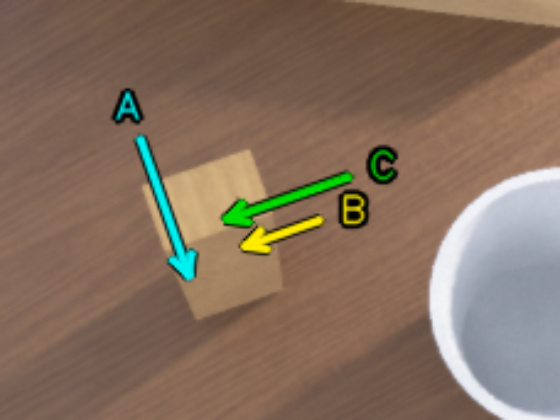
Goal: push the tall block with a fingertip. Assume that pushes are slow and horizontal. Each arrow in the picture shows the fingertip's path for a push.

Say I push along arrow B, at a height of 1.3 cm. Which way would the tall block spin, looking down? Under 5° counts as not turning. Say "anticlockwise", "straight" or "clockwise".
anticlockwise
